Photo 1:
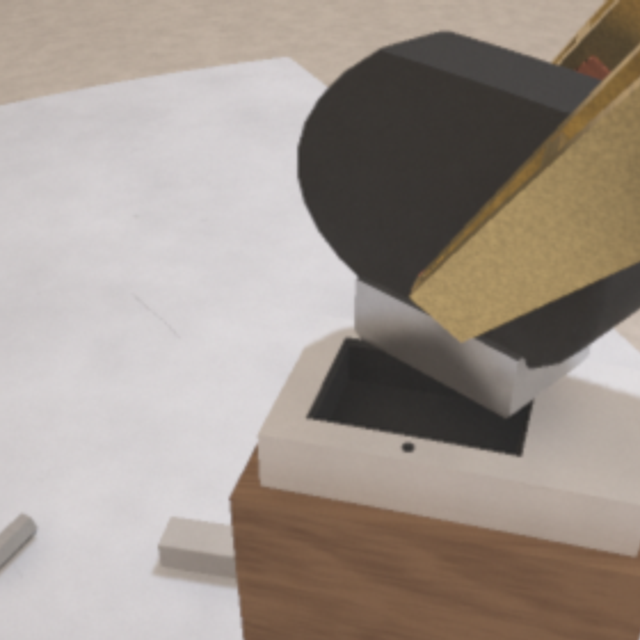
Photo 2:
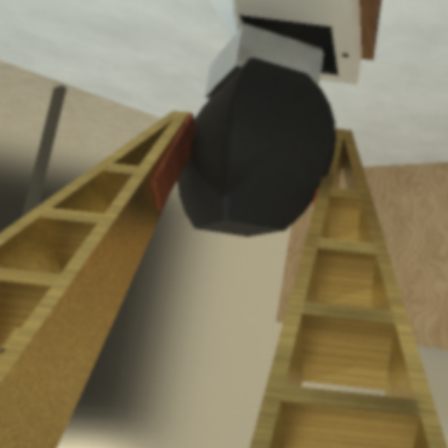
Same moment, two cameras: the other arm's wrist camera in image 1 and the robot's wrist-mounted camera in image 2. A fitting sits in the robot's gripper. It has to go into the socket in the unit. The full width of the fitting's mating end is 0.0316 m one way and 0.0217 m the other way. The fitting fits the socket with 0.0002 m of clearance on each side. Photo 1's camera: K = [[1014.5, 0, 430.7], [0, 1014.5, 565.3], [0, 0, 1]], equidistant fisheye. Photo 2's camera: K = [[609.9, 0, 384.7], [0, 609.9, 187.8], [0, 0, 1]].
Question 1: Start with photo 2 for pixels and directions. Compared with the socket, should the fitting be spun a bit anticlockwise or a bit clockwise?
anticlockwise
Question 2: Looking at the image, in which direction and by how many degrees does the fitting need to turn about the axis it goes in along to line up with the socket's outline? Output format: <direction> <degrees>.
counterclockwise 29
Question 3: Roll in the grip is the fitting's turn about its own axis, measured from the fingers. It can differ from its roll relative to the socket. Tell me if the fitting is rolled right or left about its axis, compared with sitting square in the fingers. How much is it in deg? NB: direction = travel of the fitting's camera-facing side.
Right, 29 deg
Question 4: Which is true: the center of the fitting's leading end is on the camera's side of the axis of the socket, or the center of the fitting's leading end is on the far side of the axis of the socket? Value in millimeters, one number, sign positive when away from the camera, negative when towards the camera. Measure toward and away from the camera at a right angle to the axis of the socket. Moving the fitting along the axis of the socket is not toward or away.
-4
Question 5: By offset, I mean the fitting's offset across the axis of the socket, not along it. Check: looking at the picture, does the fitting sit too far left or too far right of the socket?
Too far left
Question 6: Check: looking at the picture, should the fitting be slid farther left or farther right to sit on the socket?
Farther right
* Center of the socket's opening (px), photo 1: (427, 392)
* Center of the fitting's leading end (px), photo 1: (470, 349)
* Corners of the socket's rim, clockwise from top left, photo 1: (349, 340), (533, 372), (516, 452), (313, 415)
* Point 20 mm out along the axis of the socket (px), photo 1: (436, 285)
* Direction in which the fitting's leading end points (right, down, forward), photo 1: [-0.07, 0.68, 0.73]
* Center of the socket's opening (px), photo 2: (293, 48)
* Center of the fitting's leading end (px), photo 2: (264, 54)
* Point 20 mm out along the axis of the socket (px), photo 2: (282, 115)
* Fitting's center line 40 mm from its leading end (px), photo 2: (242, 197)
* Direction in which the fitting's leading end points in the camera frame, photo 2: [0.11, -0.98, 0.19]
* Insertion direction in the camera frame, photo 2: [0.13, -0.97, 0.19]
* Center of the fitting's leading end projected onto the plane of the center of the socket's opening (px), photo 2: (267, 36)
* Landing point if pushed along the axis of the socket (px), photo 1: (467, 376)
